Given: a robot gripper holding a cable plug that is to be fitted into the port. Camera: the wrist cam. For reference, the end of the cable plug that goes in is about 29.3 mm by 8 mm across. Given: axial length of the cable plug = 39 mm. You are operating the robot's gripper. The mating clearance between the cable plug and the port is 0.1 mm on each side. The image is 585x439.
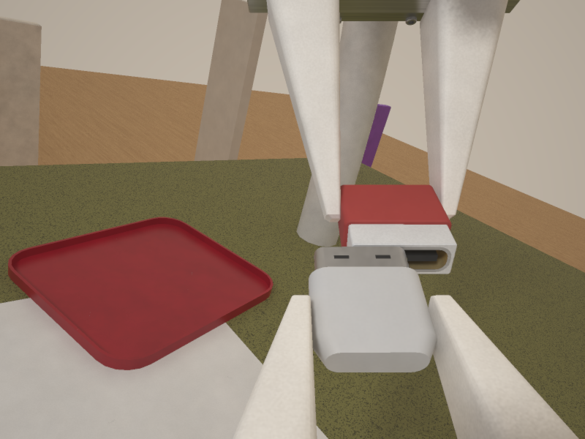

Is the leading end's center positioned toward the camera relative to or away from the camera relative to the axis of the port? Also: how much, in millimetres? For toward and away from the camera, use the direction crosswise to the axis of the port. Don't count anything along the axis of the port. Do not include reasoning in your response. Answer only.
Toward, 7 mm
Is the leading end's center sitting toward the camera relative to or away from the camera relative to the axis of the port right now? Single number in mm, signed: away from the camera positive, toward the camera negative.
-7
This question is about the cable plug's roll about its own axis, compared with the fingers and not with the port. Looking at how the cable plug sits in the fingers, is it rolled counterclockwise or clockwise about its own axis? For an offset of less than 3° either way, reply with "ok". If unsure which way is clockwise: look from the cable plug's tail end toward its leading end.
ok
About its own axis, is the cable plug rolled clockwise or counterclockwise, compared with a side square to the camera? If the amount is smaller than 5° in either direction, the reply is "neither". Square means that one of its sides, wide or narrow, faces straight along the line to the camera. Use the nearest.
Clockwise
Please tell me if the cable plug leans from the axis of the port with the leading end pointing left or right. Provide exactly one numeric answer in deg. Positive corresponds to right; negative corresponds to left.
2
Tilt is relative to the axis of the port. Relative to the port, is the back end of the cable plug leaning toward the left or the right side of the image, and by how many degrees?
Toward the left side, 2 degrees
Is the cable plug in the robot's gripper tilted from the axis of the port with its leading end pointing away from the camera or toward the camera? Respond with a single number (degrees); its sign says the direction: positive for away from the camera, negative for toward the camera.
-6
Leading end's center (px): x=359, y=255
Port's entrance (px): x=402, y=259
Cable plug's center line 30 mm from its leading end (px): x=372, y=332
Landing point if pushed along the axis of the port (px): x=358, y=252
